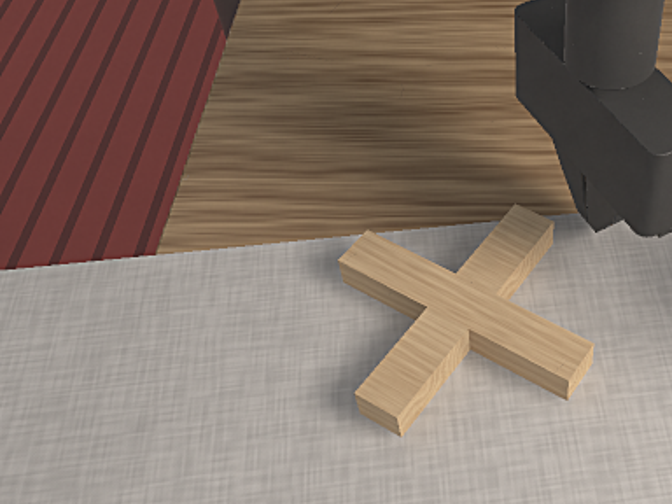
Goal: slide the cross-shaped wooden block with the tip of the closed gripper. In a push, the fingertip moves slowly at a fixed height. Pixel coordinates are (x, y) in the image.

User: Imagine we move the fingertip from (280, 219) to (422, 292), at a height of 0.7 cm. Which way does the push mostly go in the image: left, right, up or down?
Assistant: right

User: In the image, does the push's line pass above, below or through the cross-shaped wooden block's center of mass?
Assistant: Through it

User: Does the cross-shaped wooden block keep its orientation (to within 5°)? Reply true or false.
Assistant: true
